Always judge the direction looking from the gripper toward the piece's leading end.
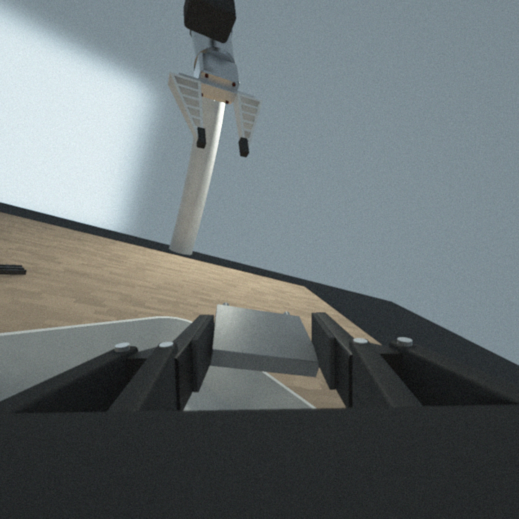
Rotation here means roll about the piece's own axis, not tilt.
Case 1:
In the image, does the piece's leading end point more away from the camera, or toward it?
away

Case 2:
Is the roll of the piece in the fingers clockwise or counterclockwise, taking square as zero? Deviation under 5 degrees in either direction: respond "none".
clockwise
